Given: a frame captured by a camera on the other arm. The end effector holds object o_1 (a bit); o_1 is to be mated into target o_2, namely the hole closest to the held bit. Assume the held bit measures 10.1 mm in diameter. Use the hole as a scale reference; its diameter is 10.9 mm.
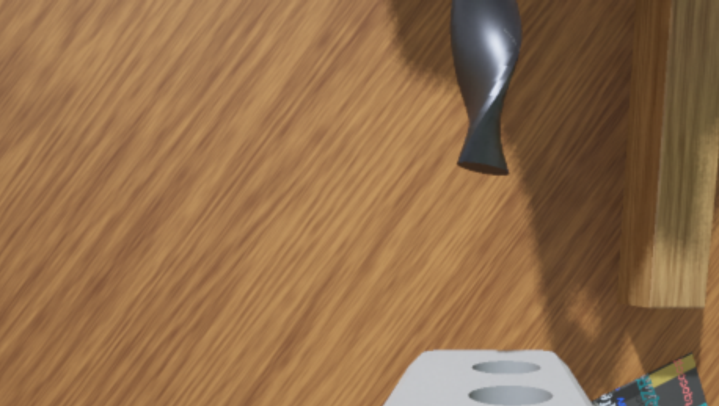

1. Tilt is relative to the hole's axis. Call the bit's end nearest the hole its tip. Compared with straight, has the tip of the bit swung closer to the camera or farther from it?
closer
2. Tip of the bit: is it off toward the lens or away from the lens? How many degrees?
Toward the lens, 7°
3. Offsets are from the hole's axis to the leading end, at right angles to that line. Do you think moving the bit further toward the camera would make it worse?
Yes
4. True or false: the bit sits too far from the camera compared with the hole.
False
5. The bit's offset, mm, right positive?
-3 mm
